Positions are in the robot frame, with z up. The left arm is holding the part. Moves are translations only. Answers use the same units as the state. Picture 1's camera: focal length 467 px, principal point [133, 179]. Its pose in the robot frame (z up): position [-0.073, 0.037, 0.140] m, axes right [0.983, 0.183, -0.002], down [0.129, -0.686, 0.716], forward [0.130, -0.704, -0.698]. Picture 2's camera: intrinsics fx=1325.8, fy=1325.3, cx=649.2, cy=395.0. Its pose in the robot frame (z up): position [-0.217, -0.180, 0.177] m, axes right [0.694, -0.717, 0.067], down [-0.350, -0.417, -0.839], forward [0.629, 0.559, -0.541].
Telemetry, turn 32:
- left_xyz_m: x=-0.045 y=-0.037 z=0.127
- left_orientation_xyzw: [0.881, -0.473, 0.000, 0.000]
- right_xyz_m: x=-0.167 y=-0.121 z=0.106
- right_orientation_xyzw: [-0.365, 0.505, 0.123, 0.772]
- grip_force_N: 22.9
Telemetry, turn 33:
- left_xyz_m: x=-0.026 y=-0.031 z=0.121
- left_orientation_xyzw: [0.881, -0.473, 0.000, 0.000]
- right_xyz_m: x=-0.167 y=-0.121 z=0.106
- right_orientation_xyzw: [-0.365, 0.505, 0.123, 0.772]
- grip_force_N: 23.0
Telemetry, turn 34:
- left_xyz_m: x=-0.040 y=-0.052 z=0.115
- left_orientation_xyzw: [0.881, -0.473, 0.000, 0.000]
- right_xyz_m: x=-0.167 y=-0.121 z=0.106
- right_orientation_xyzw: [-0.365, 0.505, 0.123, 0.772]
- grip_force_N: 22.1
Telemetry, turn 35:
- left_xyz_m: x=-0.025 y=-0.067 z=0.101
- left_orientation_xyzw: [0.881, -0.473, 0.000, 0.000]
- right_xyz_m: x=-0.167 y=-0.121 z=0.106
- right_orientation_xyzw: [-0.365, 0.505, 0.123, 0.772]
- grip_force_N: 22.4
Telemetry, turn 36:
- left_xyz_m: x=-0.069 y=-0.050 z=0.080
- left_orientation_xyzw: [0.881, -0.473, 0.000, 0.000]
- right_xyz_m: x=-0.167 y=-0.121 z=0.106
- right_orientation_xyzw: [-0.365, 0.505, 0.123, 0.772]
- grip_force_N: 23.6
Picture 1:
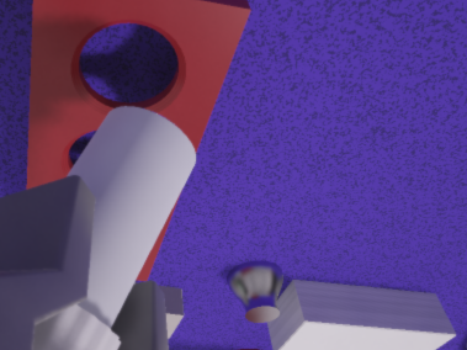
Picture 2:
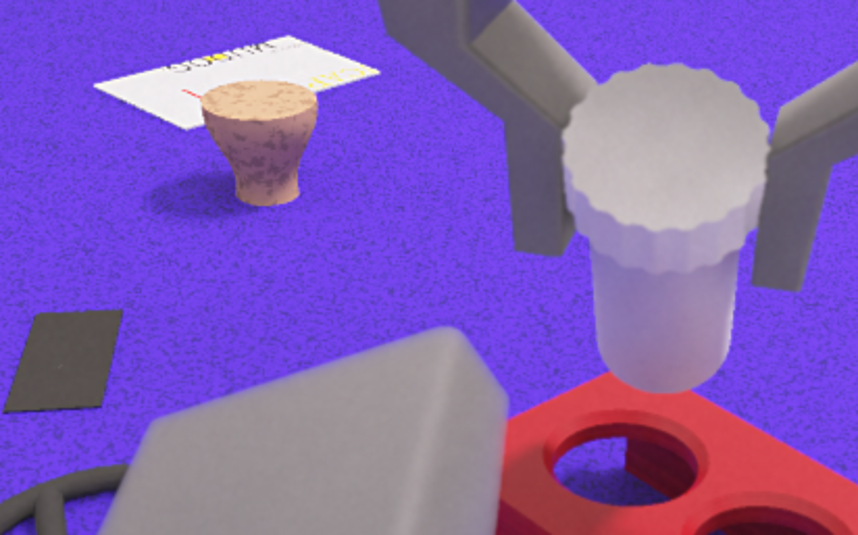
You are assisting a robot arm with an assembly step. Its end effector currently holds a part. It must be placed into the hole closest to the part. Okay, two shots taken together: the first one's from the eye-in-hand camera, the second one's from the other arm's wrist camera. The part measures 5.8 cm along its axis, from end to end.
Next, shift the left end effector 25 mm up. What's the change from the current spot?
x=0.000 y=0.000 z=0.025

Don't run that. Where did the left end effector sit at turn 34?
x=-0.040 y=-0.052 z=0.115

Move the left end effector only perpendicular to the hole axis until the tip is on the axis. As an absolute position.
x=-0.075 y=-0.048 z=0.080
